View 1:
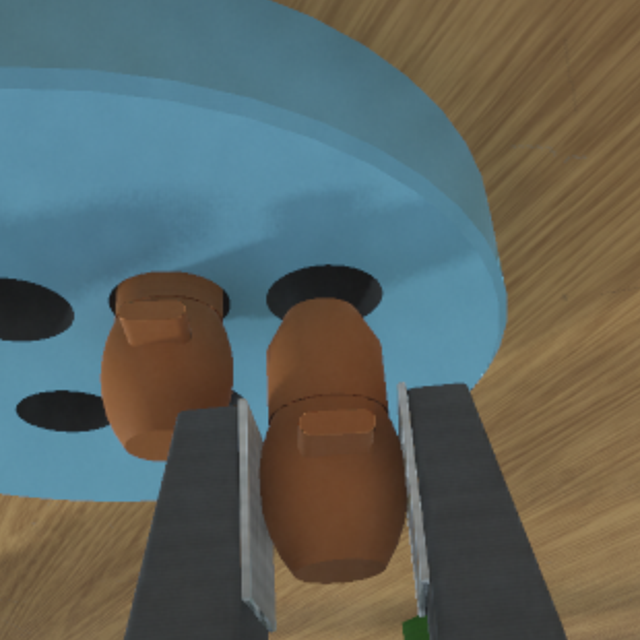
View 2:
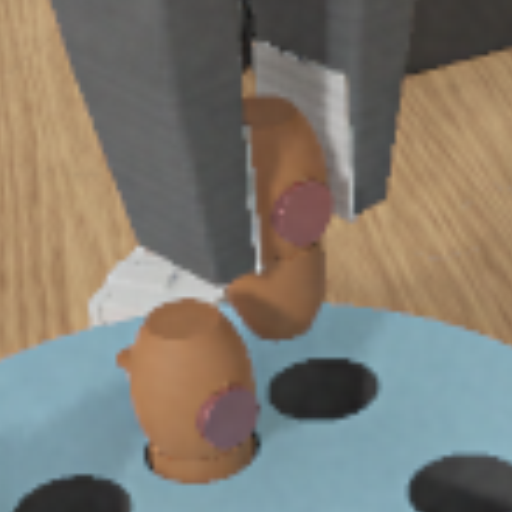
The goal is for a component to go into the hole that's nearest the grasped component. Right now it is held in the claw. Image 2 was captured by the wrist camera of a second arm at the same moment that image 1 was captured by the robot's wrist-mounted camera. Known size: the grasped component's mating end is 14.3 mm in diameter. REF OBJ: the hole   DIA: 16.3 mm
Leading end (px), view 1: (321,317)
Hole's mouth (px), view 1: (324,298)
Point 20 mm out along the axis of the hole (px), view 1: (334,429)
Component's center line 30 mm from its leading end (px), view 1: (338,551)
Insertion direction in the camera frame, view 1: [-0.09, -0.86, 0.50]
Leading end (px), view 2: (280,323)
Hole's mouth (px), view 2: (323,388)
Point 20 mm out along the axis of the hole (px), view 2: (312,266)
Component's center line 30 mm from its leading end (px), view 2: (260,127)
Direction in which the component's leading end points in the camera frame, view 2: [0.07, 0.73, 0.68]
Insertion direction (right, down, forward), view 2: [0.07, 0.73, 0.68]
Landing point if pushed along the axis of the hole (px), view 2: (285,369)
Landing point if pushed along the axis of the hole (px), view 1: (317,266)

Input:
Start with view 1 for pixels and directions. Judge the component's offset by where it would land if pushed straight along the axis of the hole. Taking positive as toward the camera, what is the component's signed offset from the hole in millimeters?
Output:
+8 mm

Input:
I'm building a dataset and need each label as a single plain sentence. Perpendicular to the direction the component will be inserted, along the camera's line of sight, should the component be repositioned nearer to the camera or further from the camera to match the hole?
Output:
It should be repositioned further from the camera.

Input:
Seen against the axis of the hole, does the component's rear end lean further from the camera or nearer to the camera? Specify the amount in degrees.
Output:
0°

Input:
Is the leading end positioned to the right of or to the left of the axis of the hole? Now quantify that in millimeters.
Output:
Left, 1 mm

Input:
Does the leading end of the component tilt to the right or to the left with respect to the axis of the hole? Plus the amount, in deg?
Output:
0°
